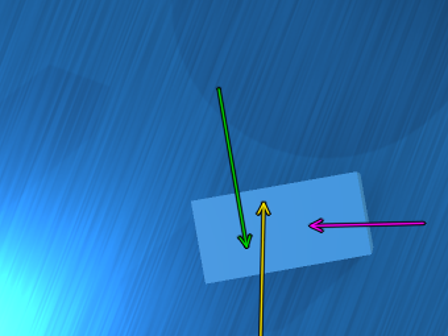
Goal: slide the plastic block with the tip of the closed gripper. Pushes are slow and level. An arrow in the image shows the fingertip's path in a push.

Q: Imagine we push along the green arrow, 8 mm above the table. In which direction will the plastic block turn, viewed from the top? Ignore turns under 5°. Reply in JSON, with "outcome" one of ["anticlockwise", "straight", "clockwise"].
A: {"outcome": "anticlockwise"}

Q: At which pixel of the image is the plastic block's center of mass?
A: (287, 225)

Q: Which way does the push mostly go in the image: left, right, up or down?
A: down
